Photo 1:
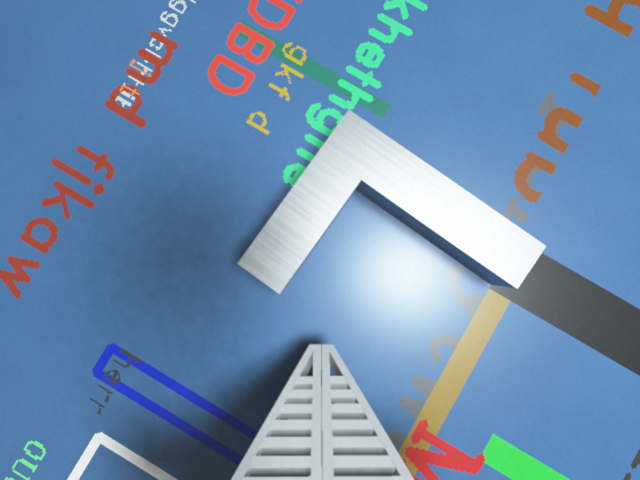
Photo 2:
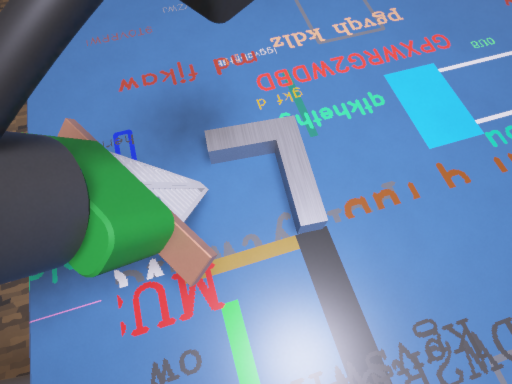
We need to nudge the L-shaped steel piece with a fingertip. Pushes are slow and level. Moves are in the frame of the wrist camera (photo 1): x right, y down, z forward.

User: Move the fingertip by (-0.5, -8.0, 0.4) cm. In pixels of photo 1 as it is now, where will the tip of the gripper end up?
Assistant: (308, 136)

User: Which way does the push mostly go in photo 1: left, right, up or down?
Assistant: up

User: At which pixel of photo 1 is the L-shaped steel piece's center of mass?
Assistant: (378, 210)

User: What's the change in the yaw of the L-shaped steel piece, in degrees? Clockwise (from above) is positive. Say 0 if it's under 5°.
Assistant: 48
